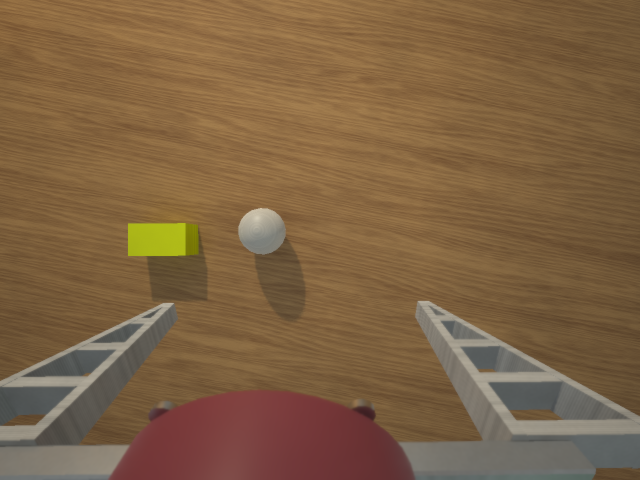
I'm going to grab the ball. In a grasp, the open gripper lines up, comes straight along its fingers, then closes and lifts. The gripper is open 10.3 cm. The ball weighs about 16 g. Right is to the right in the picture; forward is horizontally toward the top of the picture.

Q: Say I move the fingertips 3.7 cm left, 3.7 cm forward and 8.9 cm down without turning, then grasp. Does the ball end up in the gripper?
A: Yes.

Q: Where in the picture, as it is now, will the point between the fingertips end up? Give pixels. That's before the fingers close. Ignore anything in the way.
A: [260, 231]
